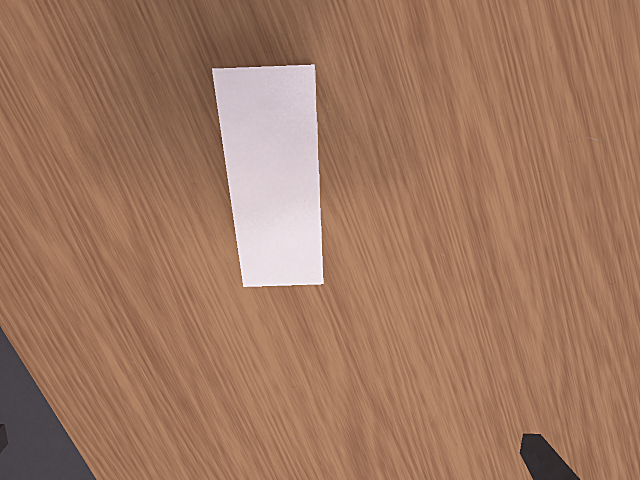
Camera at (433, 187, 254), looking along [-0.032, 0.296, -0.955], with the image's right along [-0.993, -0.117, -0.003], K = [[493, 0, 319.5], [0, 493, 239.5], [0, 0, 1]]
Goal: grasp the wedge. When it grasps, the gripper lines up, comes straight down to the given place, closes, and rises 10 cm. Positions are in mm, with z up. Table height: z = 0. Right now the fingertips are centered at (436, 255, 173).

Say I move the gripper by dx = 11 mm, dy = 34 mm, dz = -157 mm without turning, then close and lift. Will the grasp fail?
Yes
